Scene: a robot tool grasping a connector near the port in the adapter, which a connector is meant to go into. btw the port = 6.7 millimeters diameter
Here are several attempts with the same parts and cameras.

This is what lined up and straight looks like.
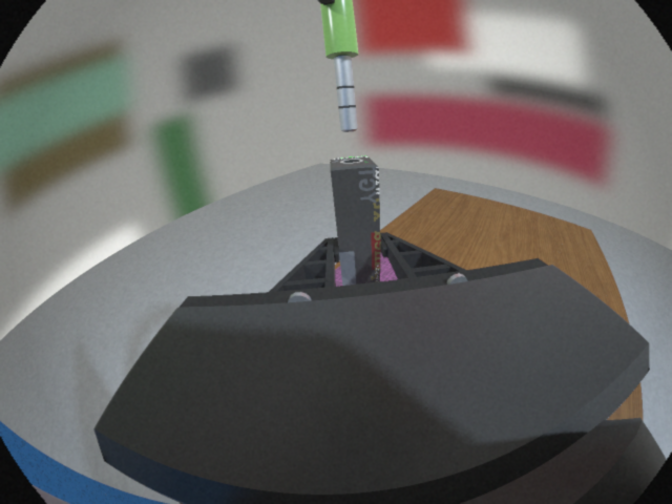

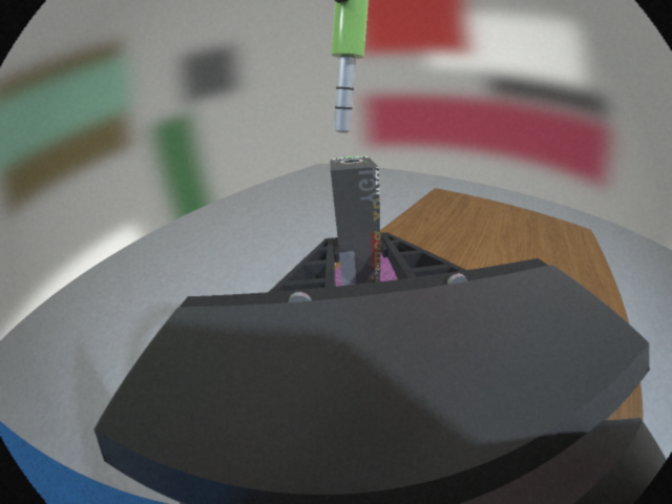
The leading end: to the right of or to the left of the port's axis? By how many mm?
3 mm left
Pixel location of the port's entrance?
[351, 161]
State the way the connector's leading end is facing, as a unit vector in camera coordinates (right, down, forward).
[-0.06, 0.81, 0.58]

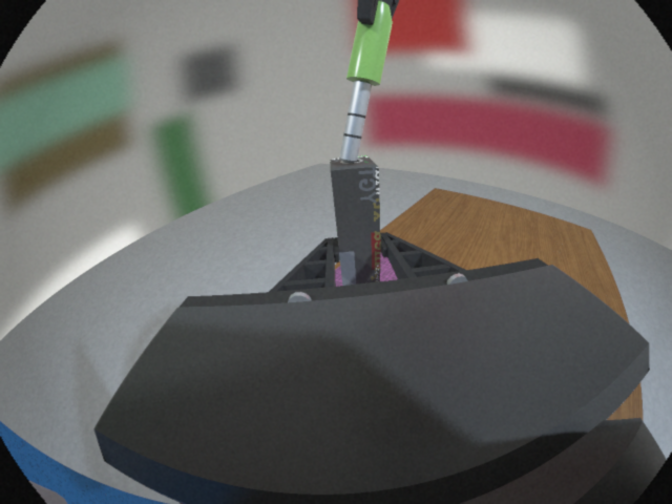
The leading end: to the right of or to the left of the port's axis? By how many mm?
1 mm left
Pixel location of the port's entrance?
[351, 161]
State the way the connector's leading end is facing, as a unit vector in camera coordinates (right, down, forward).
[-0.17, 0.86, 0.48]

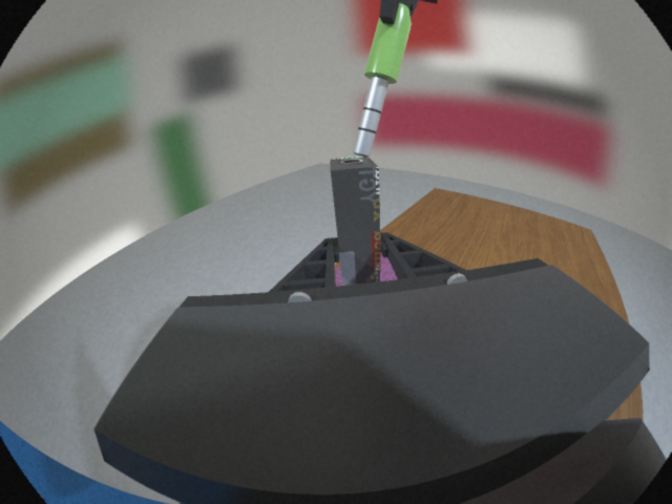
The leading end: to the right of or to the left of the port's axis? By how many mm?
3 mm right
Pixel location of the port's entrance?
[351, 161]
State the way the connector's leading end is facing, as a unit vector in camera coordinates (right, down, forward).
[-0.22, 0.88, 0.43]

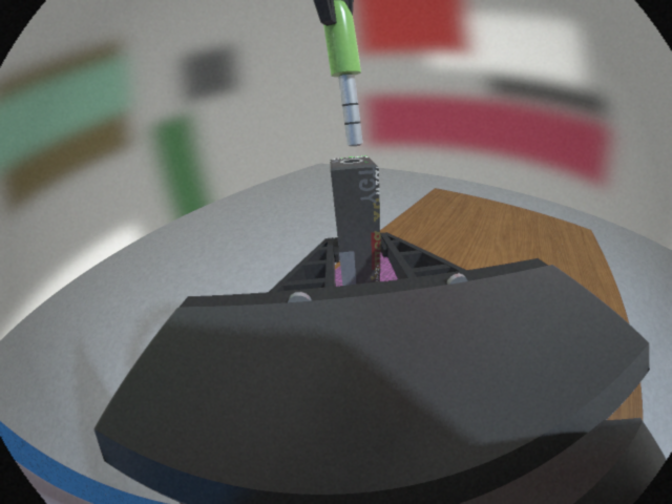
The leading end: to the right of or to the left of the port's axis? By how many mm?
2 mm right
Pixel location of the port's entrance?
[351, 161]
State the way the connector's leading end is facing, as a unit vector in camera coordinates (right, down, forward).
[0.13, 0.85, 0.51]

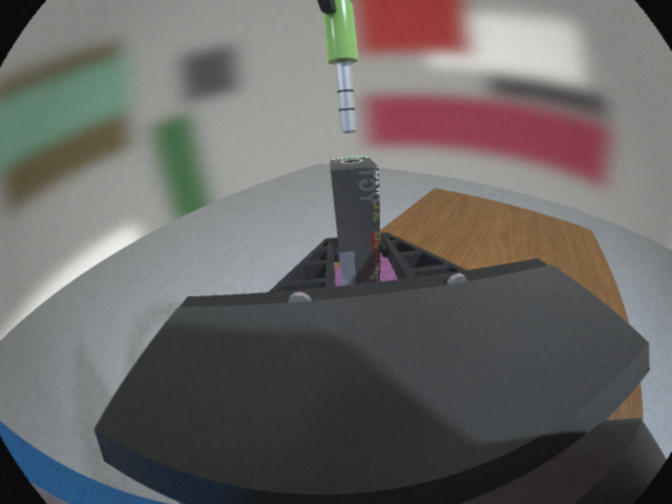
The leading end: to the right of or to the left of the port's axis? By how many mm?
0 mm
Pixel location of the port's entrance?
[351, 161]
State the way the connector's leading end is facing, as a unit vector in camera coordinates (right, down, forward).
[0.08, 0.86, 0.50]

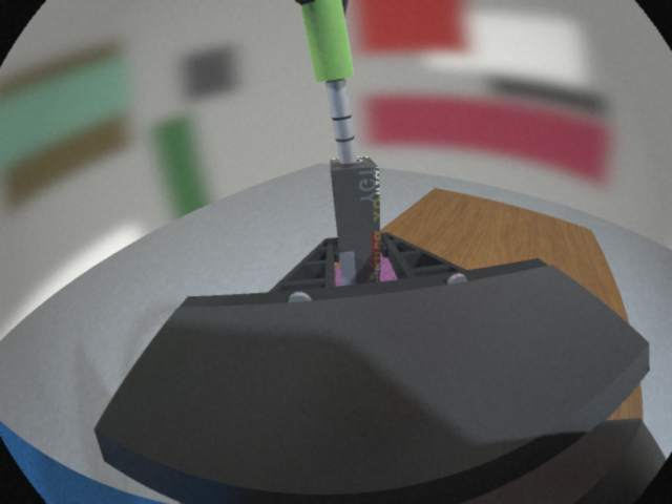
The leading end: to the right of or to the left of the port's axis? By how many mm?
1 mm left
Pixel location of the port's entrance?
[351, 161]
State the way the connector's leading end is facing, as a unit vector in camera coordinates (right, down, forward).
[0.15, 0.70, 0.70]

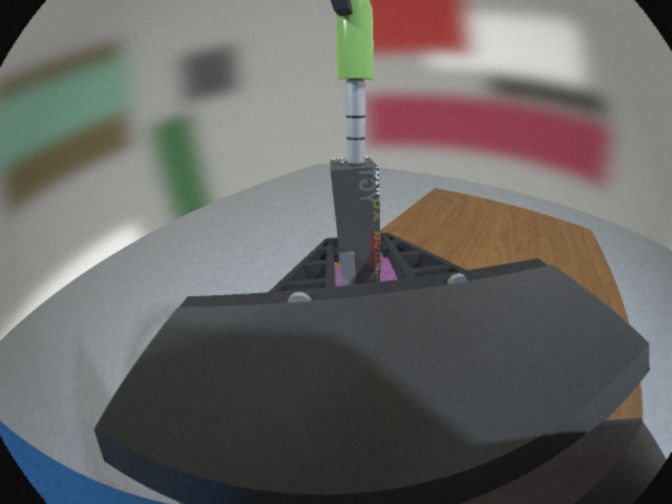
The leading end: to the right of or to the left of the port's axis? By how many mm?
1 mm right
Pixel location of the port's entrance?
[351, 161]
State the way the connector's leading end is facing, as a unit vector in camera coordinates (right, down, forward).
[0.02, 0.80, 0.60]
